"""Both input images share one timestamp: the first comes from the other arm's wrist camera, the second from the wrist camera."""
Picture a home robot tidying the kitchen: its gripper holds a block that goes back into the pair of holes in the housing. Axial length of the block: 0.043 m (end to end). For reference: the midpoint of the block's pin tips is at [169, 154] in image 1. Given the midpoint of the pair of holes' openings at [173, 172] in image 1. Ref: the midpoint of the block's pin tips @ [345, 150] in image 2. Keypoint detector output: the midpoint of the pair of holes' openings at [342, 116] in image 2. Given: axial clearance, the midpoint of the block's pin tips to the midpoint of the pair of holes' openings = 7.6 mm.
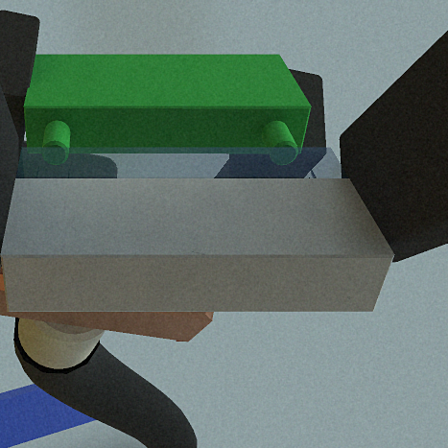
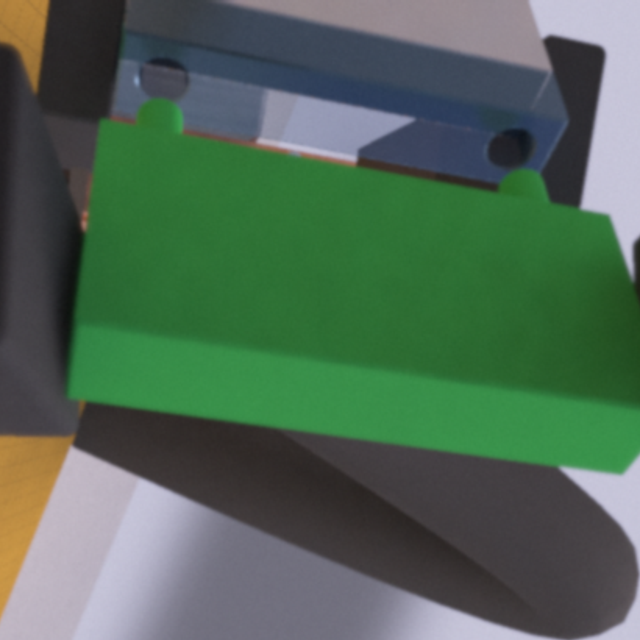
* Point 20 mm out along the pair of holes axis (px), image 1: [165, 127]
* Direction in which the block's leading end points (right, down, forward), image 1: [0.00, 0.63, -0.78]
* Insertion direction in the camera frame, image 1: [0.00, 0.63, -0.78]
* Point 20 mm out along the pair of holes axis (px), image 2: [352, 214]
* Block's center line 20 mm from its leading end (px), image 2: [357, 256]
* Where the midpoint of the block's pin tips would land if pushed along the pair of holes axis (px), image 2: [341, 115]
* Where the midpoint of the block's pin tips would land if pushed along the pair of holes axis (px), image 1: [173, 172]
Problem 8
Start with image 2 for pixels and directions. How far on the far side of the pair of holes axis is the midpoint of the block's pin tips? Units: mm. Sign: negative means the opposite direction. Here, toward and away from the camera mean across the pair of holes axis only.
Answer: -0.1
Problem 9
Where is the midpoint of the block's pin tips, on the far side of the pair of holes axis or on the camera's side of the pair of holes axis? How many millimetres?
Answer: 0.1 mm to the camera's side
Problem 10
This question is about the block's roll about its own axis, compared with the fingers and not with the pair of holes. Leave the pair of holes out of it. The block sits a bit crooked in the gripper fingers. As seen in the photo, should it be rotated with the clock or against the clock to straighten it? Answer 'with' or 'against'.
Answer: against
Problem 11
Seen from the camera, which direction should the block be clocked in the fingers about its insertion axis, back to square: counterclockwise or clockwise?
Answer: counterclockwise
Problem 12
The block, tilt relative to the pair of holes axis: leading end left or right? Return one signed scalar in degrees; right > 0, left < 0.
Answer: 0
